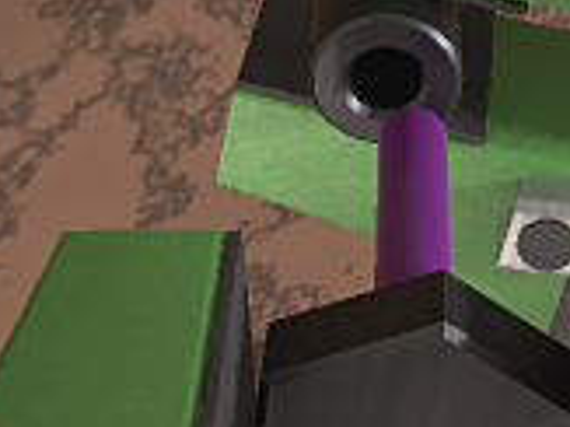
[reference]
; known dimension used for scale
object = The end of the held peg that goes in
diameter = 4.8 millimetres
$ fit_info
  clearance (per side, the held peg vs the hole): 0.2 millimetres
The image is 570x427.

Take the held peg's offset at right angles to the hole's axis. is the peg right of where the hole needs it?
yes

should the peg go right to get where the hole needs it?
no

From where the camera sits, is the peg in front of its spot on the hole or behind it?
behind
